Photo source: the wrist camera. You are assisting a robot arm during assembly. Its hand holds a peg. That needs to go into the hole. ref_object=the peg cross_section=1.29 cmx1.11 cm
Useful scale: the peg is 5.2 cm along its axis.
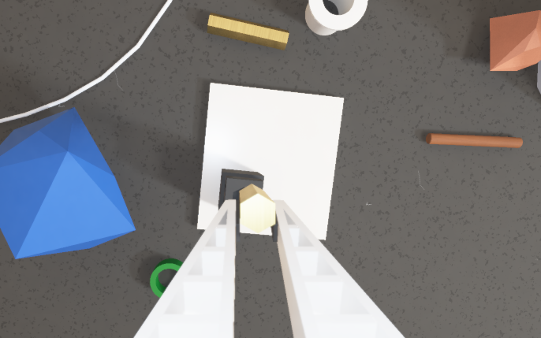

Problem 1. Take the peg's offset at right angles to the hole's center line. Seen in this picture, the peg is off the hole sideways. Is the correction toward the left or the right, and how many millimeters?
Toward the left, 1.0 mm

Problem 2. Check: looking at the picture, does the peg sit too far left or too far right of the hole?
Too far right

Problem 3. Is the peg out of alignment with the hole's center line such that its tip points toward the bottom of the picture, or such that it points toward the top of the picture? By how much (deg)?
2 degrees down

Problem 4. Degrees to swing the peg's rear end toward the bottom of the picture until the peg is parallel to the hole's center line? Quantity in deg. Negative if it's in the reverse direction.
2

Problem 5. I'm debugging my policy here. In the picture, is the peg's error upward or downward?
Upward

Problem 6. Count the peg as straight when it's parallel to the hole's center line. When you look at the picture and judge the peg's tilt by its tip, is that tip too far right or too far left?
The tip is too far right.

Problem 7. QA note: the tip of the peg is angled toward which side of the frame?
Right

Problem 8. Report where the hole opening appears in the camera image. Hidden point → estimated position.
(242, 199)

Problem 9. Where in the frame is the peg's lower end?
(251, 197)

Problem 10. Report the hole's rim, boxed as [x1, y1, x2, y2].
[232, 187, 253, 210]

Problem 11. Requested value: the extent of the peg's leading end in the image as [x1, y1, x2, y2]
[239, 184, 264, 211]

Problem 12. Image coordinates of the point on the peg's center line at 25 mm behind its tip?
(254, 204)

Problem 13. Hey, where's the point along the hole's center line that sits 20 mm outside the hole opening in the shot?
(245, 204)

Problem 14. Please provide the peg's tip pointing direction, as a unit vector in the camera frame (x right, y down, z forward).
[-0.01, -0.09, 1.00]

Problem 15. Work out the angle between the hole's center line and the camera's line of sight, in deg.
9

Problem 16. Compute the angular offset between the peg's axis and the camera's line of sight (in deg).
6

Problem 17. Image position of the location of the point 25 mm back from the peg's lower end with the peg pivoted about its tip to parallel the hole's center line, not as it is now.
(257, 206)

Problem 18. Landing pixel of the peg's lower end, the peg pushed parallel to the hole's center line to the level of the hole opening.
(244, 187)

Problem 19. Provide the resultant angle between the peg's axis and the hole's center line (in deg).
4
